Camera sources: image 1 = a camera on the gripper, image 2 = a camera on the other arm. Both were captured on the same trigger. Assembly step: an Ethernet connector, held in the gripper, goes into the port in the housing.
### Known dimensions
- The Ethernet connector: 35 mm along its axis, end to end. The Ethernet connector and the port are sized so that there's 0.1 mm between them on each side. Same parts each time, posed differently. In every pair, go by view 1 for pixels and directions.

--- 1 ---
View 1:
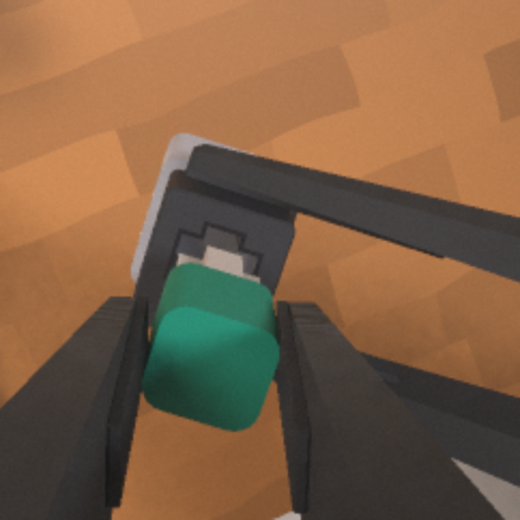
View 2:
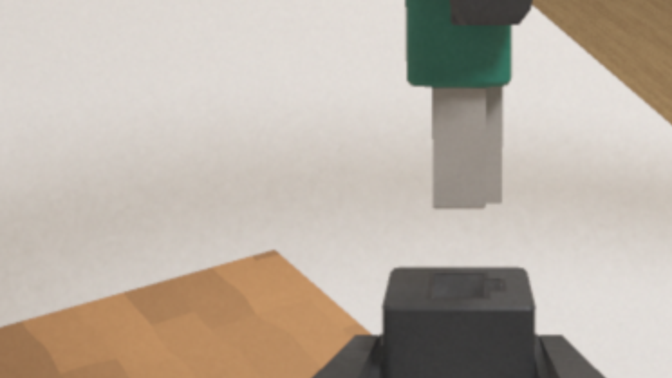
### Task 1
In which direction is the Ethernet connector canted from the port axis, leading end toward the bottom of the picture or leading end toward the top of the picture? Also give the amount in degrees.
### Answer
0°

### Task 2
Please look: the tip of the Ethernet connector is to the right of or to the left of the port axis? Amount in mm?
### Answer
0.0 mm

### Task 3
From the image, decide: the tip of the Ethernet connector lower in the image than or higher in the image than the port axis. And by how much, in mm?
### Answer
0.0 mm

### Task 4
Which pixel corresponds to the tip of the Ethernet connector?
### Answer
(212, 287)

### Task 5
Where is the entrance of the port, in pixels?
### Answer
(213, 266)

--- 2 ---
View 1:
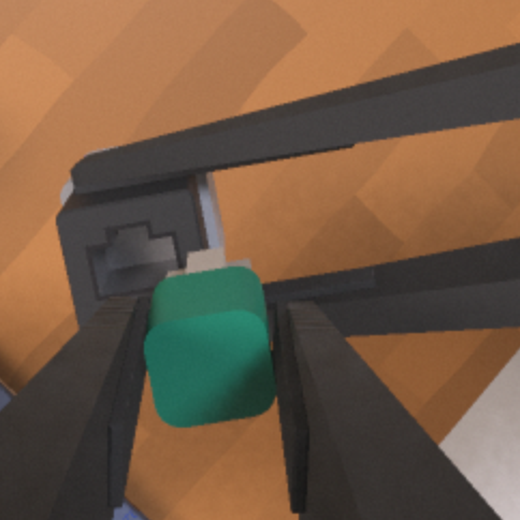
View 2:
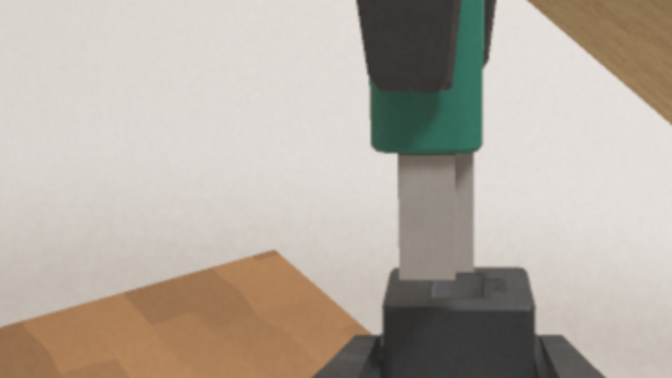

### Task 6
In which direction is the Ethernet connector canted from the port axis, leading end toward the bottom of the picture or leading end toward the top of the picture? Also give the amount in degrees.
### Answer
0°

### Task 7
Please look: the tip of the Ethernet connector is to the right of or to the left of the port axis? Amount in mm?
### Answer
11.1 mm right

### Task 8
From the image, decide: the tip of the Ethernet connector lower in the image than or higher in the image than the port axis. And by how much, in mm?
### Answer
1.7 mm lower

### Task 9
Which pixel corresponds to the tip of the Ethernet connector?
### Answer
(212, 287)

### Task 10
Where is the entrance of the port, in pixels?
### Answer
(135, 266)

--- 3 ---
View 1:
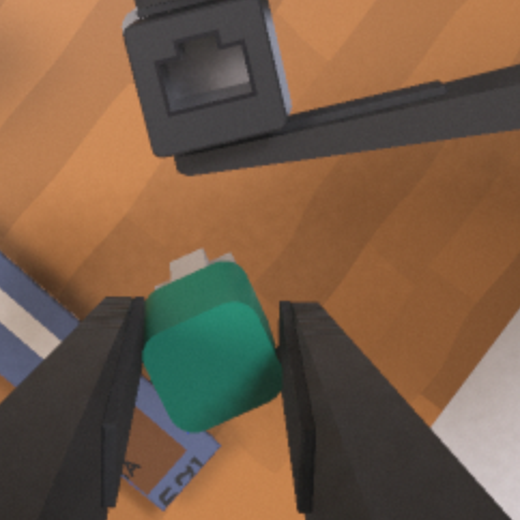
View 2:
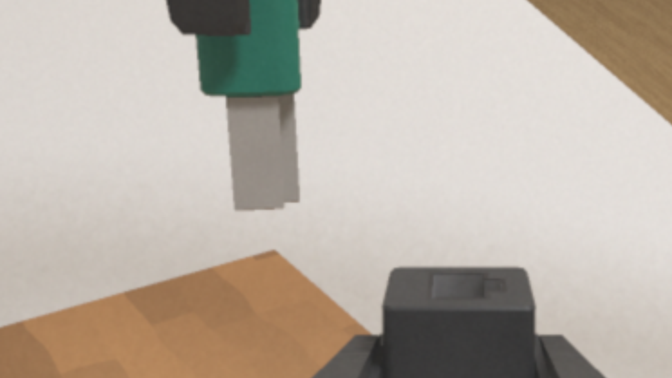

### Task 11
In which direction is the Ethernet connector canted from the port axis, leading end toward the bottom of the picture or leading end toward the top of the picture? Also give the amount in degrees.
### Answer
1° down

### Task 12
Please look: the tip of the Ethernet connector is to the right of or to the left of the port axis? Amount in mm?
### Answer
0.3 mm left

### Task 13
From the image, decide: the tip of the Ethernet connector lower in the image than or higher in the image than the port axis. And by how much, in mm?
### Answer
28.3 mm lower

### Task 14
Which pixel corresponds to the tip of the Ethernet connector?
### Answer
(202, 289)

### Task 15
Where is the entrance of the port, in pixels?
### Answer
(205, 78)

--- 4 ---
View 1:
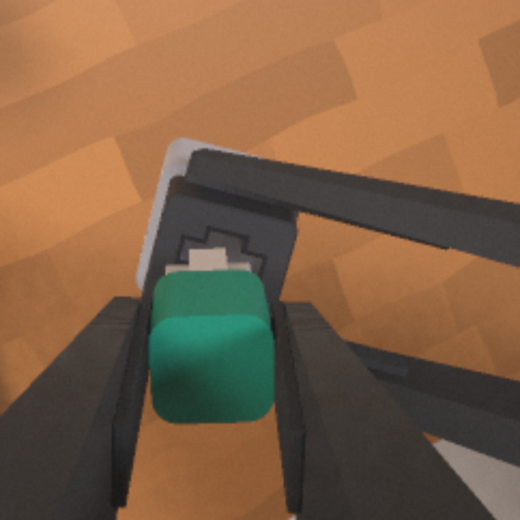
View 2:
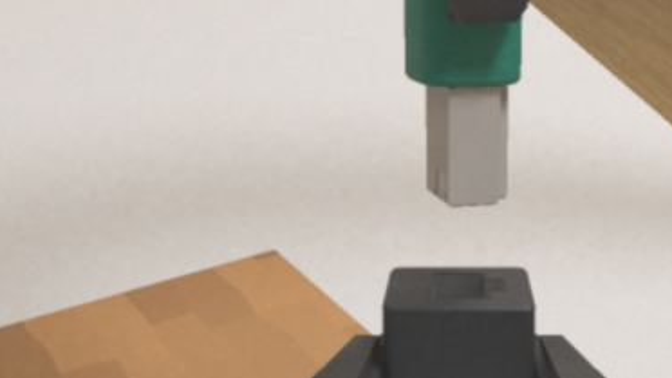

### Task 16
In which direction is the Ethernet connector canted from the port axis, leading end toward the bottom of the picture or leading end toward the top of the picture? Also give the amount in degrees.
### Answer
0°

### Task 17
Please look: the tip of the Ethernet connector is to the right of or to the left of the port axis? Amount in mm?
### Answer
1.4 mm left

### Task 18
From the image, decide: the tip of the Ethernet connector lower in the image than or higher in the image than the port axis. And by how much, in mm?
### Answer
0.7 mm higher

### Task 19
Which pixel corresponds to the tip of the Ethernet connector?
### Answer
(208, 286)

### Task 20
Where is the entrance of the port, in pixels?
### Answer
(218, 270)
